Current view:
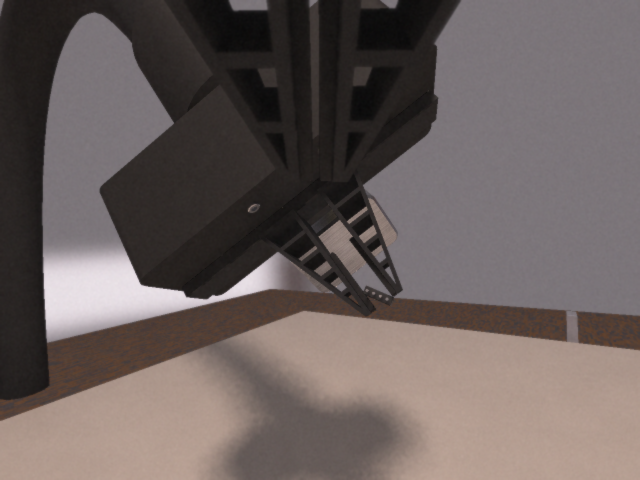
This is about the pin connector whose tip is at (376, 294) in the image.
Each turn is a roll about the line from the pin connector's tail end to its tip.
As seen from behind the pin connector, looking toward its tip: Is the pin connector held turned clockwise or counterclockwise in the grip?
clockwise
